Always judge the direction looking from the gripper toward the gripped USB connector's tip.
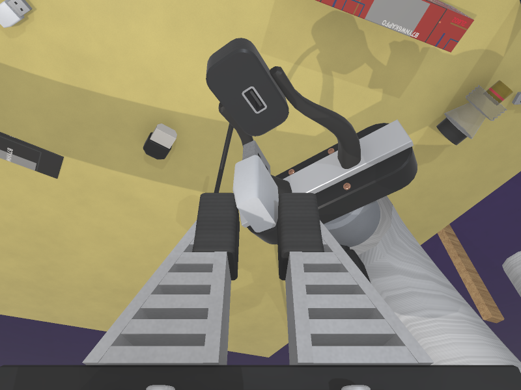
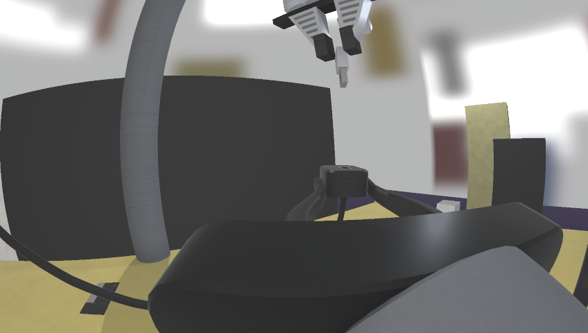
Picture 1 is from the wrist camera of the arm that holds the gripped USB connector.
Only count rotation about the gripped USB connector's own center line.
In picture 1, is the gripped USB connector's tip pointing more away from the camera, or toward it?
away

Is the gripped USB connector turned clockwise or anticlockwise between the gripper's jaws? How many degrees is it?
27.4° anticlockwise
